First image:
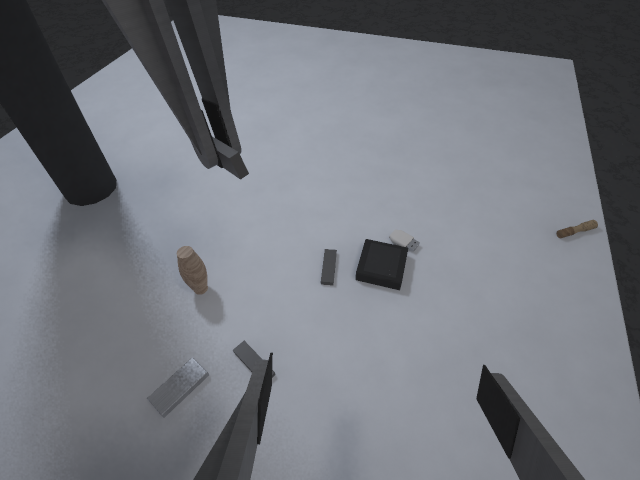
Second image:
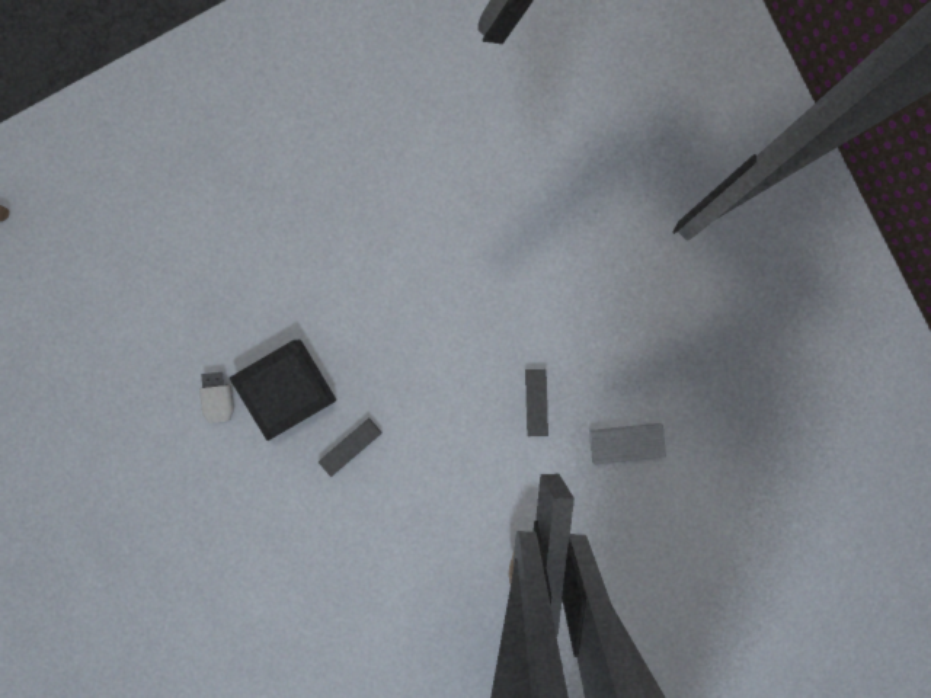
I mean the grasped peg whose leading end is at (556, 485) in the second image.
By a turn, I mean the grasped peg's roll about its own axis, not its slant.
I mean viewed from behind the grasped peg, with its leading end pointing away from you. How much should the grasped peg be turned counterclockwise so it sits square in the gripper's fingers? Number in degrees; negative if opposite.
9
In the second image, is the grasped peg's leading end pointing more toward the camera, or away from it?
Toward
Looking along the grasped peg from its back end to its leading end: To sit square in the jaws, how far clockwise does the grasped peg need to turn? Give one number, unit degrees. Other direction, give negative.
-9
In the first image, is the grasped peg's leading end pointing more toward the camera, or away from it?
Toward
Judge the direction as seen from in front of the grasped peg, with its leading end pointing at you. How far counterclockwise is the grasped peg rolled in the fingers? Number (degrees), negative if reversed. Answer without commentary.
9
